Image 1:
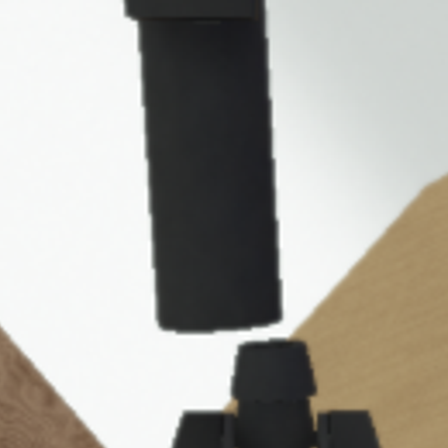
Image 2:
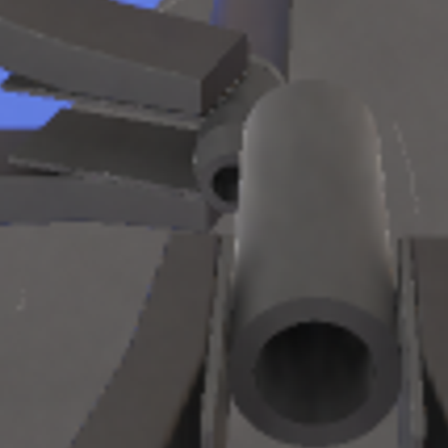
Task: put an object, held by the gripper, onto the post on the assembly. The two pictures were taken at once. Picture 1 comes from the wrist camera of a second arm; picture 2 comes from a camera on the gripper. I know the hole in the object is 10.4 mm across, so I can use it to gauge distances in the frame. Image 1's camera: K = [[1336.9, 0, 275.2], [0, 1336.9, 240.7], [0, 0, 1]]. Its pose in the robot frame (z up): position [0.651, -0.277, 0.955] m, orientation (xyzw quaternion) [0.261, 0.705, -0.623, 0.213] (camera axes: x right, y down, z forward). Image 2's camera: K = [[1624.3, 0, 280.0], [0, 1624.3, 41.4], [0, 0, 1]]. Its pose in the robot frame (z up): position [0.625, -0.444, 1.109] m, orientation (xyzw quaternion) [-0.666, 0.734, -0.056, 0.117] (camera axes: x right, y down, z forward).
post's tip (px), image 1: [271, 344]
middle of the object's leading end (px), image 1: [220, 324]
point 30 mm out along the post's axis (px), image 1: [264, 72]
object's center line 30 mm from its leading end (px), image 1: [204, 68]
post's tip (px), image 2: [233, 184]
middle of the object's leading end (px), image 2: [310, 139]
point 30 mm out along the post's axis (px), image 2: [217, 332]
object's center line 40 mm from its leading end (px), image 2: [314, 332]
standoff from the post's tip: 1.0 mm
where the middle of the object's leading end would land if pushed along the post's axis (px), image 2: [310, 135]
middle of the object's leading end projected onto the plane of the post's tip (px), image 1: [220, 333]
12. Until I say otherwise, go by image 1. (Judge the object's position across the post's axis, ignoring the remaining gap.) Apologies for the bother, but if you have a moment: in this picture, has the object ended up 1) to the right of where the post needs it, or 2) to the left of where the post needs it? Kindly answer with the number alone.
2
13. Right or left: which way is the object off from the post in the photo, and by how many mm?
Left, 5.8 mm
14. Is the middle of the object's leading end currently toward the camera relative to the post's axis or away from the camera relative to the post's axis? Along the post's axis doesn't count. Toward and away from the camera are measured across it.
away
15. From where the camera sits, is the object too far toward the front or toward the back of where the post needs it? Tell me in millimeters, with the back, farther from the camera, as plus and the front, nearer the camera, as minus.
+9.0 mm
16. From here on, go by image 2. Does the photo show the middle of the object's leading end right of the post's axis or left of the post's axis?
right
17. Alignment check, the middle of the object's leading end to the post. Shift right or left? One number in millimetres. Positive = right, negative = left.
-8.3
